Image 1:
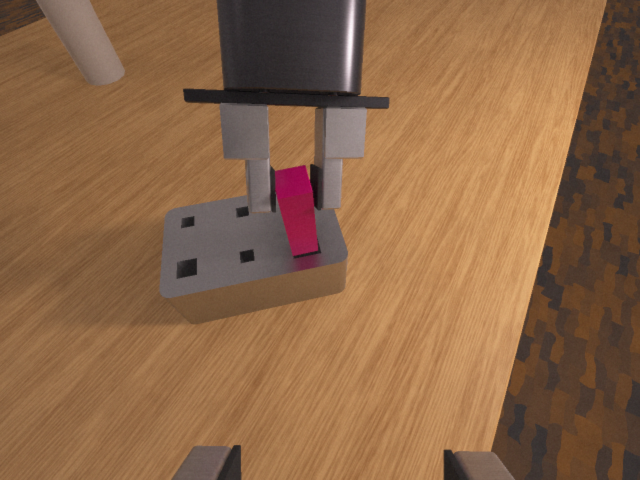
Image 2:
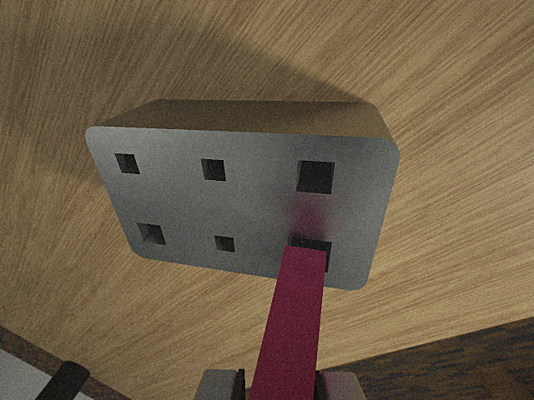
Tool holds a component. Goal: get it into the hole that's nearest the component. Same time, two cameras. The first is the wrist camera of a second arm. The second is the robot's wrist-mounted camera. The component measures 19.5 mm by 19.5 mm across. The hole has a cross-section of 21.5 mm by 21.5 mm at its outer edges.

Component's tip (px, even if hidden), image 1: (303, 242)
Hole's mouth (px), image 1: (304, 244)
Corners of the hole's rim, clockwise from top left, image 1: (289, 236), (315, 231), (321, 253), (293, 258)
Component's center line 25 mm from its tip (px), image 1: (300, 226)
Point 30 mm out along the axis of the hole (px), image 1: (302, 220)
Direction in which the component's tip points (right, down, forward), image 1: [0.03, 0.45, 0.89]
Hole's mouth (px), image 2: (308, 255)
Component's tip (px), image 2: (305, 260)
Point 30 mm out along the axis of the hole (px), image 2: (302, 306)
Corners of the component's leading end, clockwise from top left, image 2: (286, 245), (325, 251), (322, 274), (286, 267)
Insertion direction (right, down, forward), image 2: [0.22, -0.54, 0.81]
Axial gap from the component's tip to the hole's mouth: 3.7 mm
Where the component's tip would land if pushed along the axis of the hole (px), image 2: (305, 254)
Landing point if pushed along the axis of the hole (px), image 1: (303, 244)
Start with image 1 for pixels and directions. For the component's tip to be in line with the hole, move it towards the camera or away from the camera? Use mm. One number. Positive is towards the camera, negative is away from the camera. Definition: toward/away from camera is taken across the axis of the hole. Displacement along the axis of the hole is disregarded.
-0.1
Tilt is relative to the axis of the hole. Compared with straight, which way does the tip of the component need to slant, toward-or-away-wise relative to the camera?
Toward the camera
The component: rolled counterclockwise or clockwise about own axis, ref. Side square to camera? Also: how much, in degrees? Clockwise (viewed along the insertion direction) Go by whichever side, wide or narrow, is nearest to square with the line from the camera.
2° counterclockwise
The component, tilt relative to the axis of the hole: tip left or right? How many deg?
1° right
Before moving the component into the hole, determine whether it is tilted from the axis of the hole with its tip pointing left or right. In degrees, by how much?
1° right
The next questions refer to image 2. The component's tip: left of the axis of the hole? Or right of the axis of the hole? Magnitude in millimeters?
1.3 mm left
